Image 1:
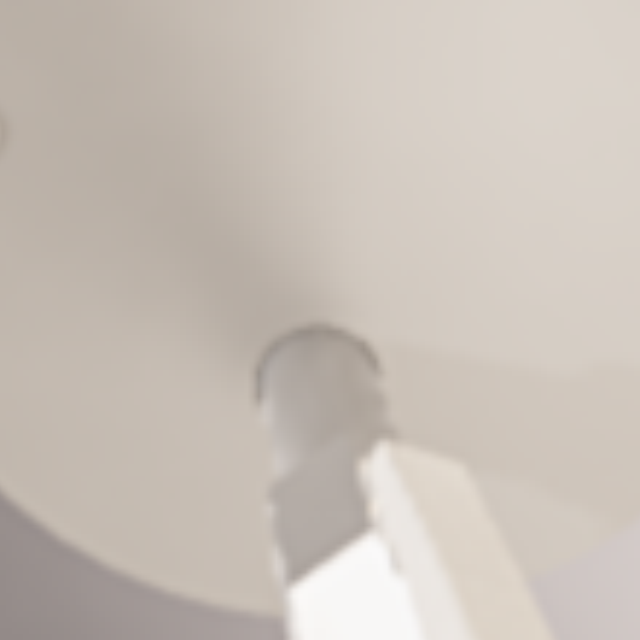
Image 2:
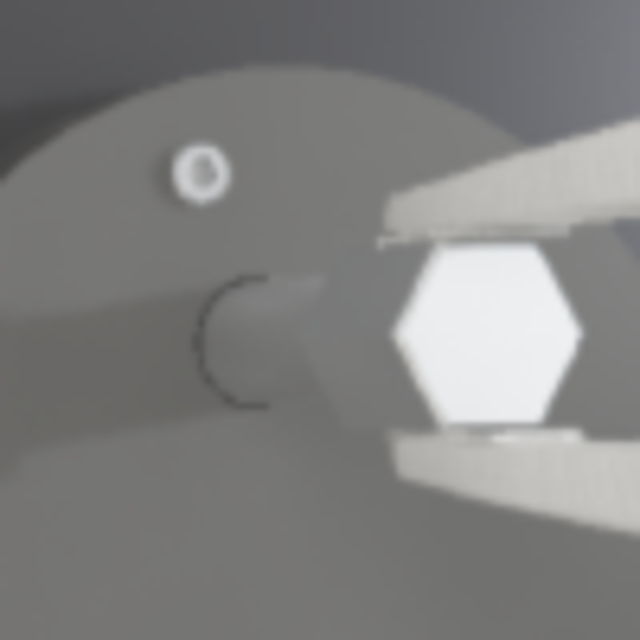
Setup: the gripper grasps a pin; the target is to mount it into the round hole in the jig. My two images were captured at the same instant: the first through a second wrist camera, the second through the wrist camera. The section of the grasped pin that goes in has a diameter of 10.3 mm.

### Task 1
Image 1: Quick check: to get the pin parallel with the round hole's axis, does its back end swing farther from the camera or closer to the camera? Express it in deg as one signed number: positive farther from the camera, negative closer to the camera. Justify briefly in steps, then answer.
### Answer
Tip at [318, 384]
30 mm back along its center line: [371, 572]
If it were straight, that would be at [372, 572]
The difference has a component of 0.3 px farther from the camera
At about 12.05 px/mm, that's 0.3 / 12.05 = 0.0 mm
Its back end leans asin(0.0 / 30) = 0° that way
Answer: 0
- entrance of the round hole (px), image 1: [318, 384]
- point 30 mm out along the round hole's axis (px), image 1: [372, 571]
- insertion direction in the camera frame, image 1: [0.00, -0.25, 0.97]
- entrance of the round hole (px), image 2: [256, 343]
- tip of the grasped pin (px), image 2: [257, 343]
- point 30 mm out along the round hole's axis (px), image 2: [435, 337]
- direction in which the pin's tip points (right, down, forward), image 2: [-0.37, 0.07, 0.93]
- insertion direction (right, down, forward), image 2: [-0.37, 0.07, 0.93]
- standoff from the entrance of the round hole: 0.2 mm
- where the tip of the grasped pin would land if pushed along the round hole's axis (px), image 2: [256, 343]
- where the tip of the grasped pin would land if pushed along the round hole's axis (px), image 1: [318, 384]
